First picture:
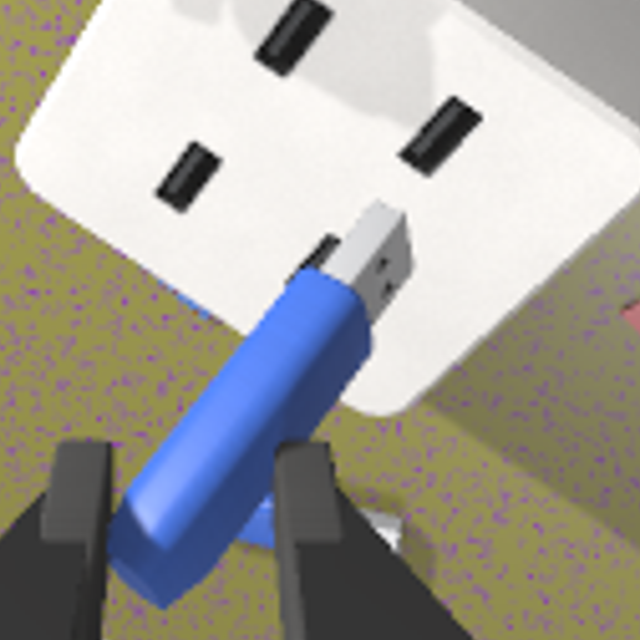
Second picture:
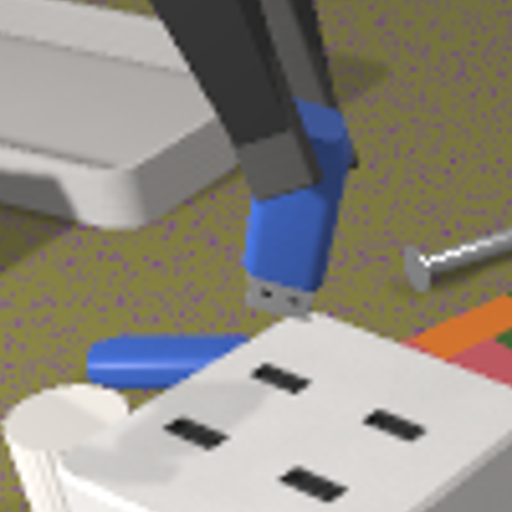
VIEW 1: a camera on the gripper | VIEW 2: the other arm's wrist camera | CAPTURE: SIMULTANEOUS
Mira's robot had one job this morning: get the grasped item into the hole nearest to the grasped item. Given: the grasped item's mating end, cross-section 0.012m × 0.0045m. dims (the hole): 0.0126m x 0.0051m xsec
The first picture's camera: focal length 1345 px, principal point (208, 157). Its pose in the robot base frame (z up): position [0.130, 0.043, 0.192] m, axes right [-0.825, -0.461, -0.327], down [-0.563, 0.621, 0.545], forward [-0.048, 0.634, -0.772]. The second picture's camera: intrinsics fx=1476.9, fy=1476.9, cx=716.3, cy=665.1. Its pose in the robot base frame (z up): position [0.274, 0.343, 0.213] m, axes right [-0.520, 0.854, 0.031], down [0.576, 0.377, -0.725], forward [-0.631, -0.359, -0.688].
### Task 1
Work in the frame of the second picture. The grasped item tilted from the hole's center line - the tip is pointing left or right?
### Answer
left

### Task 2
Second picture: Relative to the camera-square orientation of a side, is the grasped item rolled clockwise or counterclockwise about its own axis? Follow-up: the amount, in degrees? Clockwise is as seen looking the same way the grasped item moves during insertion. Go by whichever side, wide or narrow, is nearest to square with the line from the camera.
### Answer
Can't tell exactly from this view: probably between 26° clockwise and 12° counterclockwise. I'd look again from closer, or from another side.

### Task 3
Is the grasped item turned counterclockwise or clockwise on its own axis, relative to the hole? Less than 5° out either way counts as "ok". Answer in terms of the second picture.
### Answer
counterclockwise

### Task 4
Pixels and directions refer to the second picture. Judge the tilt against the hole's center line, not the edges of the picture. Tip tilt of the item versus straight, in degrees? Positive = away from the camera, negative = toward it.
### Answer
+26°

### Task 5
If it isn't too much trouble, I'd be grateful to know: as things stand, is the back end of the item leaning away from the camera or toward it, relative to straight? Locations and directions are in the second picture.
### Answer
Toward

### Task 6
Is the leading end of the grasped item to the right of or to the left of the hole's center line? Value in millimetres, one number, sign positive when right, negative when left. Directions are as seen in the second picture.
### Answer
2

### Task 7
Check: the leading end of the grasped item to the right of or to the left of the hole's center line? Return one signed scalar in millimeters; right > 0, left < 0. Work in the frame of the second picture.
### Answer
2

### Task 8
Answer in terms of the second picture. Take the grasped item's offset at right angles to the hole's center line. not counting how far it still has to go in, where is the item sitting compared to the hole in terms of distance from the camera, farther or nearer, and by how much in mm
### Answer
nearer, 3 mm
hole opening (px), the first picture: (440, 137)
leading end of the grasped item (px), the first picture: (395, 234)
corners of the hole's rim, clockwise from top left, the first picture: (452, 94), (485, 117), (428, 178), (397, 156)
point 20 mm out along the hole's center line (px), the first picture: (407, 227)
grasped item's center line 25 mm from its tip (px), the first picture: (275, 392)
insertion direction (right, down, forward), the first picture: [0.33, -0.54, 0.77]
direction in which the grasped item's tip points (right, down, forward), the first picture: [0.60, -0.69, 0.40]
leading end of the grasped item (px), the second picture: (278, 305)
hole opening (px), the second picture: (280, 378)
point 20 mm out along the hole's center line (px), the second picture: (262, 289)
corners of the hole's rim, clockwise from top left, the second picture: (248, 374), (266, 363), (312, 382), (295, 394)
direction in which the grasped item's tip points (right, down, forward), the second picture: [-0.35, 0.39, 0.85]
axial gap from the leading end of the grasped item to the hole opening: 18 mm
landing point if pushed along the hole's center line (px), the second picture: (294, 383)
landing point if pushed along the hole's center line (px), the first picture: (425, 154)
